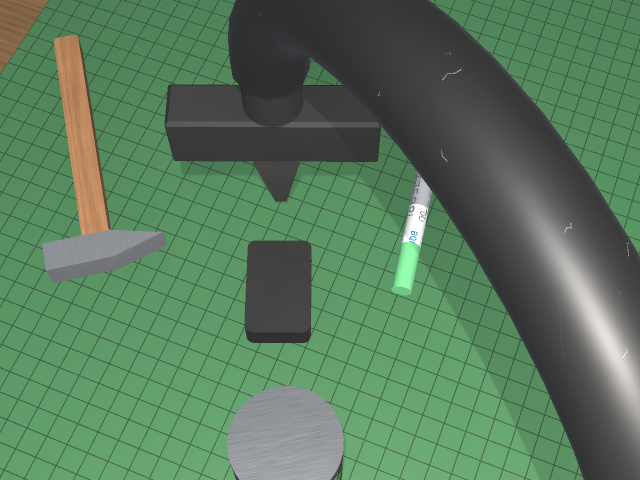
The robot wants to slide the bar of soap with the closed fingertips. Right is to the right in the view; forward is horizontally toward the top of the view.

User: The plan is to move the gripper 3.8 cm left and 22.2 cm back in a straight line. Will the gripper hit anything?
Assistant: Yes.
